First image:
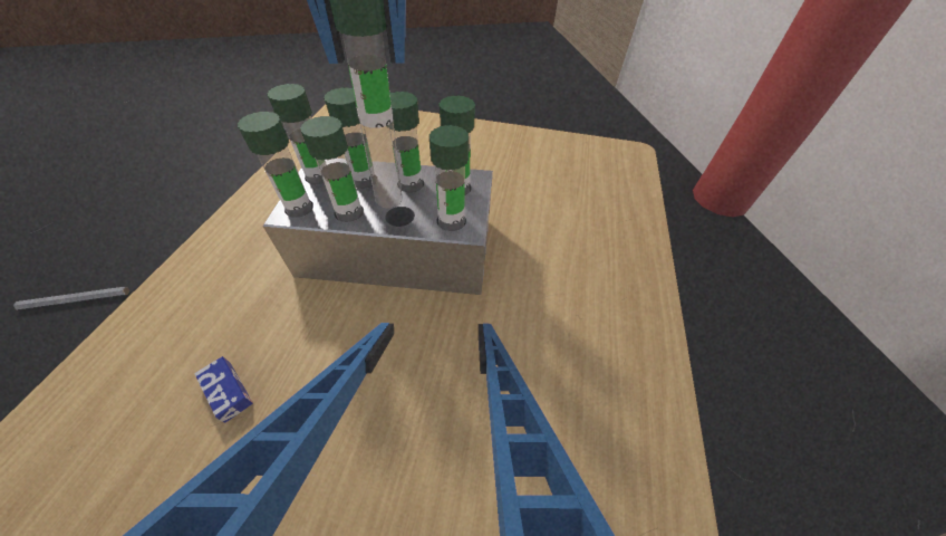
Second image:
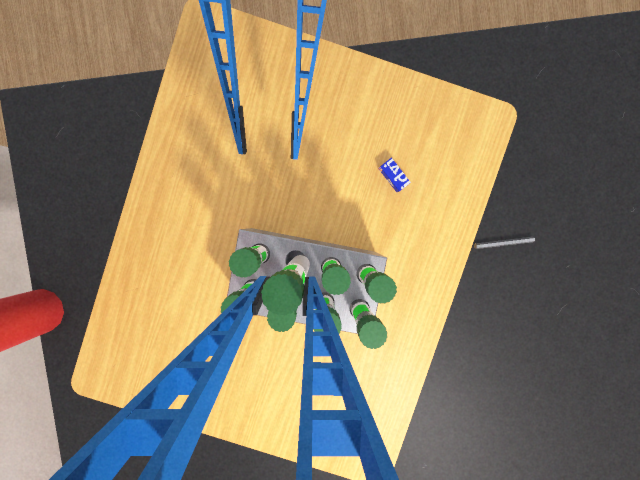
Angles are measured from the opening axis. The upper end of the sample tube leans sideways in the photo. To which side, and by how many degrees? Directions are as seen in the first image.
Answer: Right, 2°
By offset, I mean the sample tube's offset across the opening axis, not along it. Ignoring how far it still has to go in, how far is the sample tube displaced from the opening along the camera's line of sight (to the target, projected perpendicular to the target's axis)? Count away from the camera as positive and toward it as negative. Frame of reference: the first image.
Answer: +2.7 mm
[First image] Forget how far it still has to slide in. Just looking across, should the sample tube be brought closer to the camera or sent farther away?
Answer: closer
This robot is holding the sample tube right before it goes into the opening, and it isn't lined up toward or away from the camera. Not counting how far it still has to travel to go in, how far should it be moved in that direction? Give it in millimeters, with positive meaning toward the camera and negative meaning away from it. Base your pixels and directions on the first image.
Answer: +2.7 mm
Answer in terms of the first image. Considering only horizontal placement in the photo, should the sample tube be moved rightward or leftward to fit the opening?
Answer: It should be moved rightward.
